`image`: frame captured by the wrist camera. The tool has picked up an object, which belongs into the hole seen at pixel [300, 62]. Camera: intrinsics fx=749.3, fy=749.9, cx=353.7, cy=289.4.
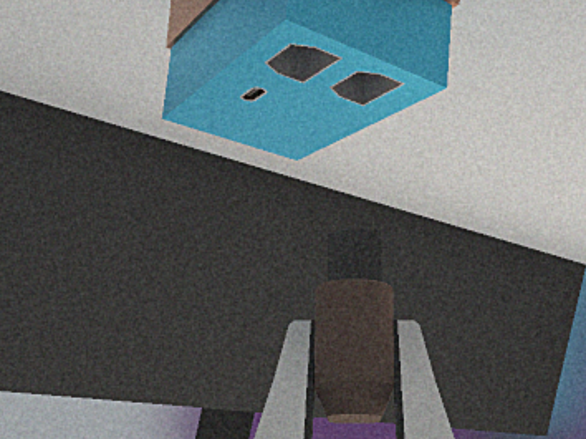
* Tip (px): (354, 242)
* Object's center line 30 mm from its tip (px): (354, 375)
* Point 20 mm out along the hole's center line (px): (292, 140)
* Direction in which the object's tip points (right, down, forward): [0.00, -0.96, 0.29]
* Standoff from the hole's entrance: 45 mm
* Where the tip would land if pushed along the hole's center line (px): (369, 55)
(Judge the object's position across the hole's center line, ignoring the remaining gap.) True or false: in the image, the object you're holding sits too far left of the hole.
False
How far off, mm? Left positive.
-16 mm
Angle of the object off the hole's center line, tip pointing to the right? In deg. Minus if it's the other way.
-4.0
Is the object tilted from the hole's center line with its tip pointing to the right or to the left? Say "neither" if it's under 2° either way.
Left
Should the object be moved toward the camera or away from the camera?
away from the camera
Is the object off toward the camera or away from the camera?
toward the camera
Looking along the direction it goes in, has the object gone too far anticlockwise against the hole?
Yes
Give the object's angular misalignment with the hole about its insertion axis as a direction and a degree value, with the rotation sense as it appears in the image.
anticlockwise 35.4 deg
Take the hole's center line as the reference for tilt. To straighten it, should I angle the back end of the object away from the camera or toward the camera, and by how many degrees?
Away from the camera, 6.3 degrees
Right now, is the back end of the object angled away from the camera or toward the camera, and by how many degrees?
Toward the camera, 6.3 degrees
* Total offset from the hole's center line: 18 mm
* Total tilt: 7.5°
